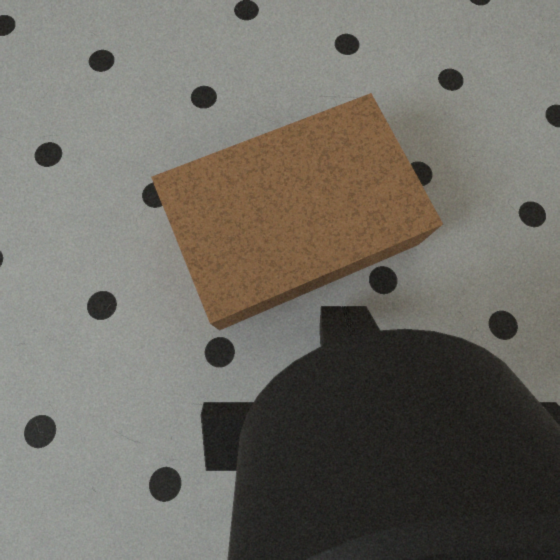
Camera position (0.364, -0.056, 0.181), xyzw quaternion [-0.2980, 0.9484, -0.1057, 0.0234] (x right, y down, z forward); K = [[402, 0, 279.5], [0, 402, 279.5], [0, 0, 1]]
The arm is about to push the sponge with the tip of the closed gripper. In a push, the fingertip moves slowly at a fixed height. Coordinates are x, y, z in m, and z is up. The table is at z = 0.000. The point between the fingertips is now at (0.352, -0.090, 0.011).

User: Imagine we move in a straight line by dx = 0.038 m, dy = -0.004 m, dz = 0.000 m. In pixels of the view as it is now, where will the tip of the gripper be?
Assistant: (274, 261)

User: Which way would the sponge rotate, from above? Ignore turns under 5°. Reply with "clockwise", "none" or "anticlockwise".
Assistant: clockwise
